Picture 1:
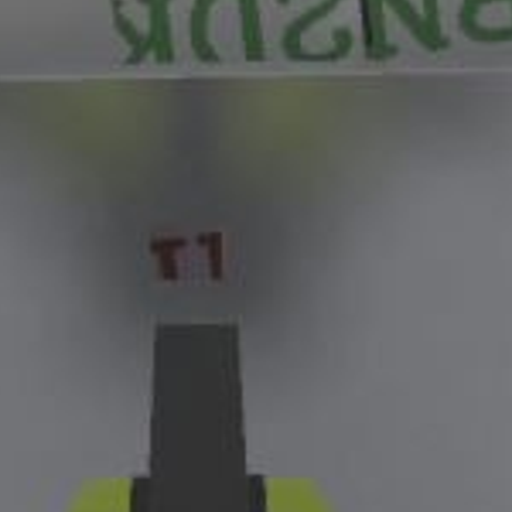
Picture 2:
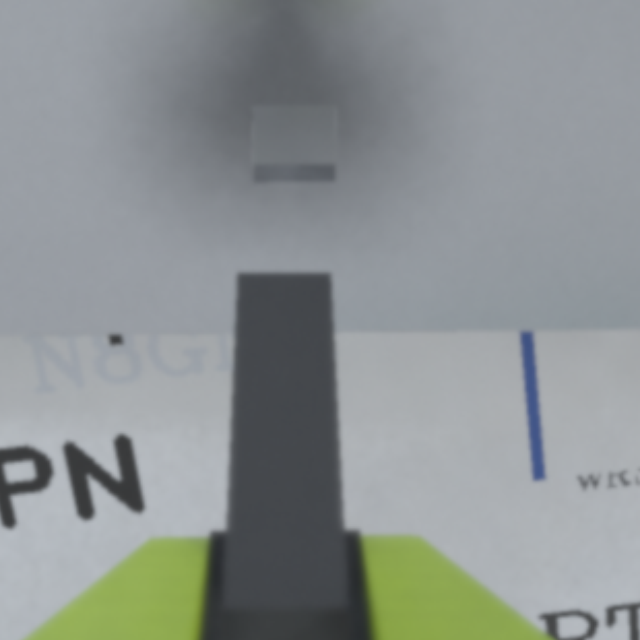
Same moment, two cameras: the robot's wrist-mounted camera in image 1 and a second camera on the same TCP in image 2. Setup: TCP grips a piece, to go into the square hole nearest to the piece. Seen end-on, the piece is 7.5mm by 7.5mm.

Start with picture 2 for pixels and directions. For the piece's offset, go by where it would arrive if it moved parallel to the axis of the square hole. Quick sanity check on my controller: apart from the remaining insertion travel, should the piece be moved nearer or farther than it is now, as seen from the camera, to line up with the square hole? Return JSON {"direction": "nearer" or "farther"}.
{"direction": "nearer"}

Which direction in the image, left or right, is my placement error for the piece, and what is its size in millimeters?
Left, 1.0 mm
